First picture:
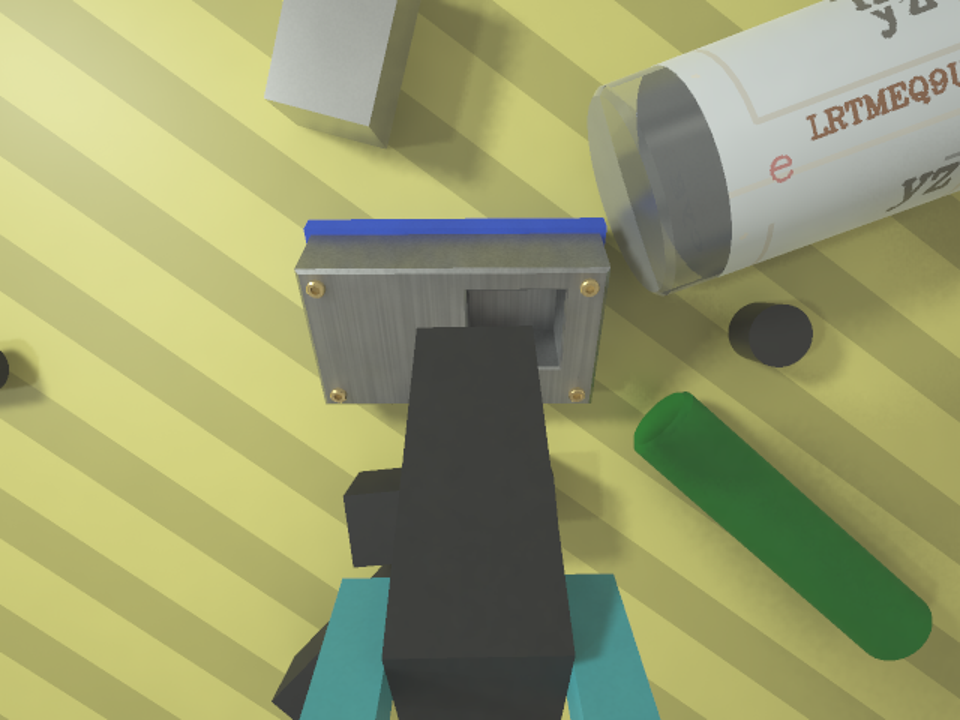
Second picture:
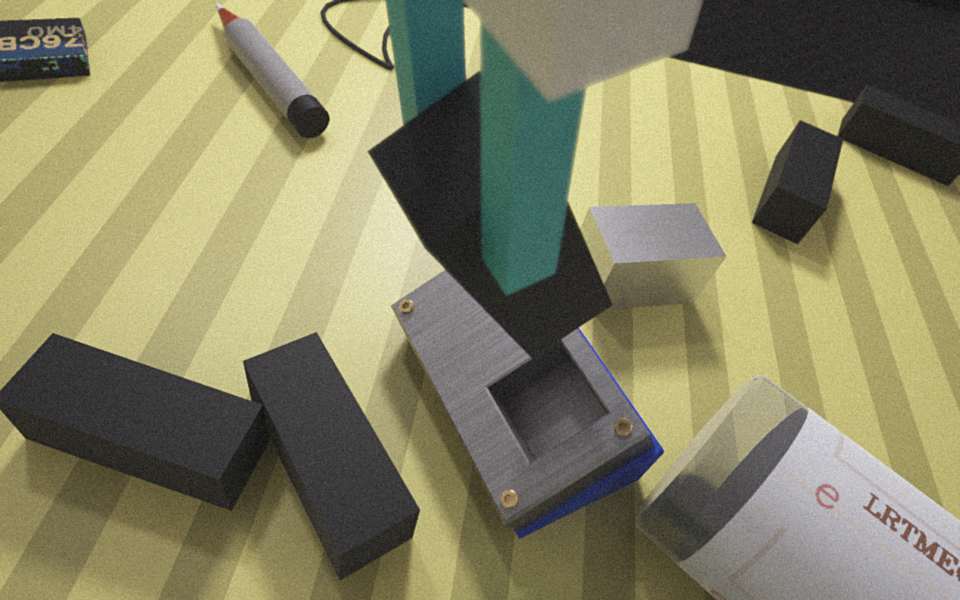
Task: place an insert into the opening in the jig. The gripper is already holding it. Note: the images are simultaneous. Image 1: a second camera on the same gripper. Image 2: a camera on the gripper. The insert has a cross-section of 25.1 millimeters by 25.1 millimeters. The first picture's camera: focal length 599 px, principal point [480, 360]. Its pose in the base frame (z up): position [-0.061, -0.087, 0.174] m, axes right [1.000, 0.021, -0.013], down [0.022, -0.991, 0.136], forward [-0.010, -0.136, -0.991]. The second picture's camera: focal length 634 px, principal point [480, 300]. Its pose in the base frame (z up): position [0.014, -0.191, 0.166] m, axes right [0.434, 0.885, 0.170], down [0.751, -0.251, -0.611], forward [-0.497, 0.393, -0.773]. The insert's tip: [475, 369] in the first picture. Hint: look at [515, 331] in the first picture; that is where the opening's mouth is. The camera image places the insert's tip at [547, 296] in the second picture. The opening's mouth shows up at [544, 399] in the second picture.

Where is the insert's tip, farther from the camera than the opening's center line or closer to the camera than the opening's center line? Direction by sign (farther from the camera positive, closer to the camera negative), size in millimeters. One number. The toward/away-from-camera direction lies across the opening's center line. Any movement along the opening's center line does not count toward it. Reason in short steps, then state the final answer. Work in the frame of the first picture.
The first picture: tip at [475, 369], opening at [515, 331]
The second picture: tip at [547, 296], opening at [544, 399]
Let g be the gap along the axis, d the offset away from the first picture's camera, and s the offset to the right in the first picture
s ≈ -10.5 mm
In the first picture it looks 8.1 mm out along the axis: 0.59 g + 0.81 d + 0.04 s = 8.1
In the second picture it looks 18.7 mm across the axis (right is positive): -0.99 d - 0.12 s = 18.7
Solving: g = 38.6 mm, d = -17.6 mm
Answer: -17.6
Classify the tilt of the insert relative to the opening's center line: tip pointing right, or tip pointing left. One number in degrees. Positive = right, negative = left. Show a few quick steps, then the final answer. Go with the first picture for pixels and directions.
Tip at [475, 369]
50 mm back along its center line: [478, 570]
If it were straight, that would be at [471, 562]
The difference has a component of 6.2 px right
At about 6.01 px/mm, that's 6.2 / 6.01 = 1.0 mm
Its back end leans asin(1.0 / 50) = 1° that way, so its tip points left
Answer: -1
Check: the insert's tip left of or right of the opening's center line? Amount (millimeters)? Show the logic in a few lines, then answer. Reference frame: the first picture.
Tip at [475, 369], opening at [515, 331]
Gap along the axis ≈ 38.4 mm
Pushed straight in, it lands at [477, 282]
Its miss has a component of 36.3 px left
Scale that way ≈ 3.46 px/mm
Offset = 36.3 / 3.46 = 10.5 mm
Answer: Left, 10.5 mm
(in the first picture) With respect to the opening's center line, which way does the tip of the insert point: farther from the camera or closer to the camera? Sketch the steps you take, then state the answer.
If it were straight, the insert would be seen about 40° from end-on
It's seen about 42° from end-on
Its back end leans 42 - 40 = 2° farther from the camera, so its tip points closer to the camera
Answer: Closer
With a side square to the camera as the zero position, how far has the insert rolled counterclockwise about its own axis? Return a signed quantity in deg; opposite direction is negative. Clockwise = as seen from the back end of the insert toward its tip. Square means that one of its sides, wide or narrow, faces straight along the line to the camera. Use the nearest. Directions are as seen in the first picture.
0
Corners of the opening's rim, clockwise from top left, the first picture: [466, 291], [566, 290], [559, 368], [468, 368]
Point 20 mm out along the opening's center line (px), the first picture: [517, 374]
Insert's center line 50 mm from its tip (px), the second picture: [488, 208]
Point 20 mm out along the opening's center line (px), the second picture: [529, 382]
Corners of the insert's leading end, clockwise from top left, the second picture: [487, 287], [561, 236], [612, 305], [532, 358]
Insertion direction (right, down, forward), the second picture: [0.30, 0.38, 0.87]
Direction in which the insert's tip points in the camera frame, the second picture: [0.33, 0.34, 0.88]
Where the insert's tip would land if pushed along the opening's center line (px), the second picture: [572, 342]
